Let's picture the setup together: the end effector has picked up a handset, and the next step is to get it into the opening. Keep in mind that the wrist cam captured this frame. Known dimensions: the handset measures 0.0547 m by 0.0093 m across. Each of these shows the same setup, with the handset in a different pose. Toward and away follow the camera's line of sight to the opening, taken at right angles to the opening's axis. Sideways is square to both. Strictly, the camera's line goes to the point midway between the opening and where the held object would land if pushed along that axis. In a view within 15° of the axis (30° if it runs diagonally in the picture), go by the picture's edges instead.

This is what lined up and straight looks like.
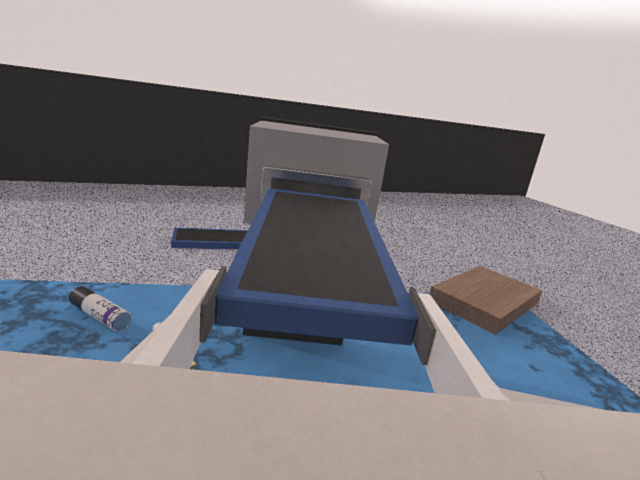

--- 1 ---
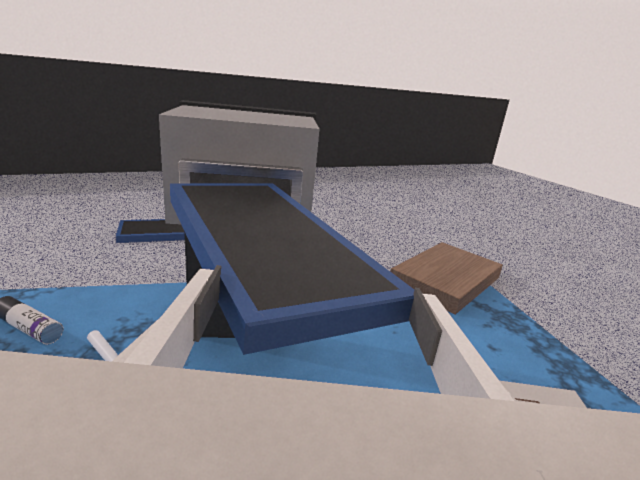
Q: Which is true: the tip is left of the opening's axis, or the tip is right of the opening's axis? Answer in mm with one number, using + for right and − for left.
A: -7.4
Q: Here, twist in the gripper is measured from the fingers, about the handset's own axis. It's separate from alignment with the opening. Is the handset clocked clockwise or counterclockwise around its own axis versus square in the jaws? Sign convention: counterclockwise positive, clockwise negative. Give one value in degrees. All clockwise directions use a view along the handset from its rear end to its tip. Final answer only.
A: 0
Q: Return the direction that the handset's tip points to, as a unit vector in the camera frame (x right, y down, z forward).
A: [-0.45, -0.38, 0.81]

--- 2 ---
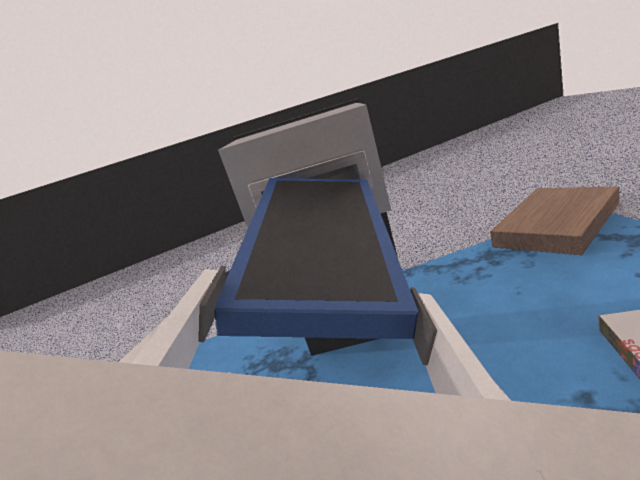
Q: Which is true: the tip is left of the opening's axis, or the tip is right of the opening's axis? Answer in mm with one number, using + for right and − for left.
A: 4.1
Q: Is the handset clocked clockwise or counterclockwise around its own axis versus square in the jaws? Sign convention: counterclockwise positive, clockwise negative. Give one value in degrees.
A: 6
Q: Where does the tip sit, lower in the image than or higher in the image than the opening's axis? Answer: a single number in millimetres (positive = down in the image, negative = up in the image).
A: -1.0
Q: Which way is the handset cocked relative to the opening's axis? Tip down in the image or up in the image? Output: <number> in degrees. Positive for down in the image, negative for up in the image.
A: -4
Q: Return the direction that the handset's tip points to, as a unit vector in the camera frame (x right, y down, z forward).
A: [0.00, -0.42, 0.91]

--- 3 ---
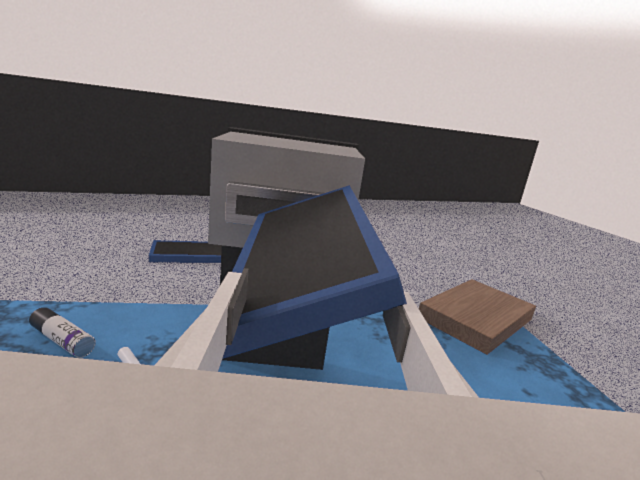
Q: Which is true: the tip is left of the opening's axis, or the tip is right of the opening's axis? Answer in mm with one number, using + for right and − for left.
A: 12.1
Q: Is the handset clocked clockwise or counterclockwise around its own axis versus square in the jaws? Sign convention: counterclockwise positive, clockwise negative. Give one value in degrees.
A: 25
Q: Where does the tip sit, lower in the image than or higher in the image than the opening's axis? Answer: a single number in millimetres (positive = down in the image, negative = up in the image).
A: -2.0
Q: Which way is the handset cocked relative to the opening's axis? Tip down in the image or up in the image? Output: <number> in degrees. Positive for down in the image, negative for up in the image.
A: 1
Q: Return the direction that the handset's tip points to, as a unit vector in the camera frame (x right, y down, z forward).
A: [-0.03, -0.31, 0.95]
